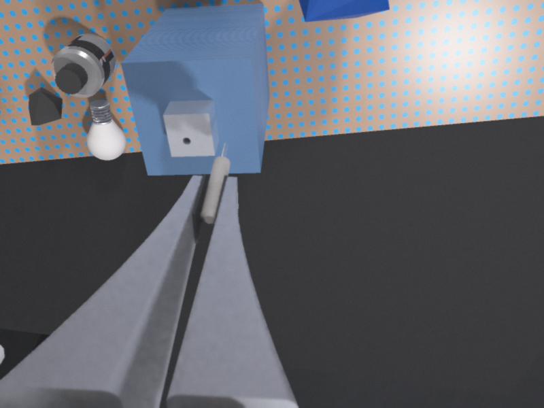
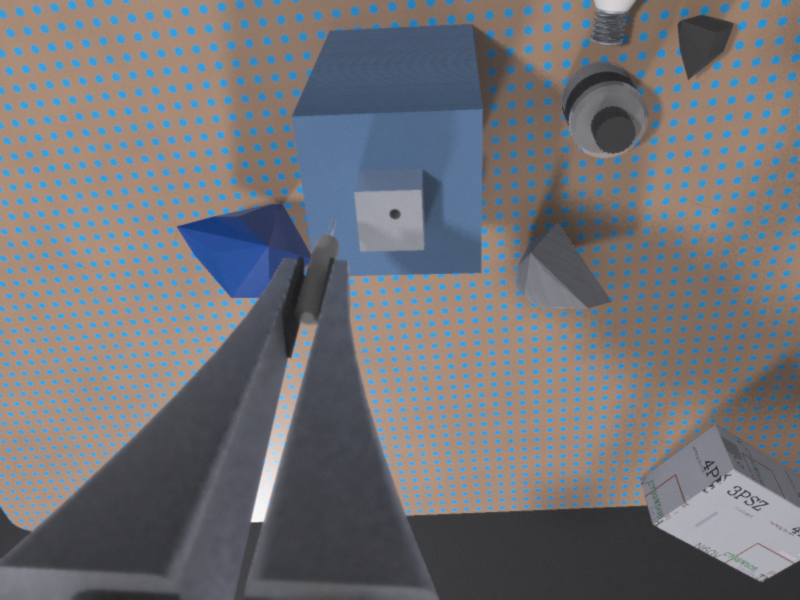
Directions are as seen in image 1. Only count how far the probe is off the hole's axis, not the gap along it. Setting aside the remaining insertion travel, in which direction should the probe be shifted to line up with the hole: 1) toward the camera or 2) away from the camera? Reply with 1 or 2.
2

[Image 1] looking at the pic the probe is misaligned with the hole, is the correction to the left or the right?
to the left

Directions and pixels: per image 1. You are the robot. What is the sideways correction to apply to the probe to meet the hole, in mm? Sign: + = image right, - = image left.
-19.0 mm

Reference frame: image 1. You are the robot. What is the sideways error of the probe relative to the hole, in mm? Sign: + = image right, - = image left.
+19.0 mm

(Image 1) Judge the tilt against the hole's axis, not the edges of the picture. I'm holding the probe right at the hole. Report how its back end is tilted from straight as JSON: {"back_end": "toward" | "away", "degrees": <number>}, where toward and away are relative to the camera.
{"back_end": "away", "degrees": 2}

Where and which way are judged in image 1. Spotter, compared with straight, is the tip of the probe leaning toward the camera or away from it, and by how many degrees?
Toward the camera, 2°

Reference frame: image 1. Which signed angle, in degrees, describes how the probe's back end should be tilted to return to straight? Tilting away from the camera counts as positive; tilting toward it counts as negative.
-2°
